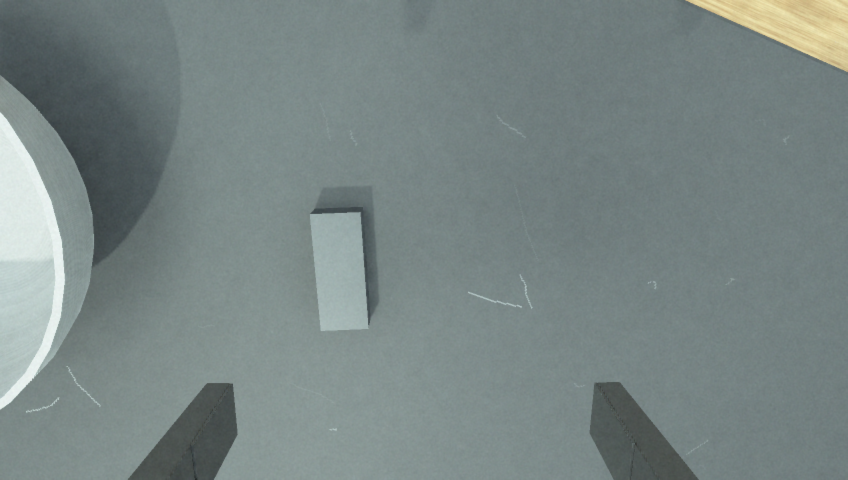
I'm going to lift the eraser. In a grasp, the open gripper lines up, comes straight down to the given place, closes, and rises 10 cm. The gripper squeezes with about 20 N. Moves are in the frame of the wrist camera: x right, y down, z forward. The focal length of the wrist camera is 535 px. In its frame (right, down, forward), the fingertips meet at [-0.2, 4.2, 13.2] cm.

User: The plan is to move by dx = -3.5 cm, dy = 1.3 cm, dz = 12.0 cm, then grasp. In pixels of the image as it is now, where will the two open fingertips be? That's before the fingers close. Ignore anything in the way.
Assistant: [251, 356] and [438, 356]

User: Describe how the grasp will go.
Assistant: The fingers miss it, and close on air.

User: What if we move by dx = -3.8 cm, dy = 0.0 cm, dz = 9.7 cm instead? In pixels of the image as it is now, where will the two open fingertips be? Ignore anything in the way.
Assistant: [226, 337] and [431, 336]

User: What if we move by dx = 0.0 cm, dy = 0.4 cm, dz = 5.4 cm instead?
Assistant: [290, 371] and [543, 370]
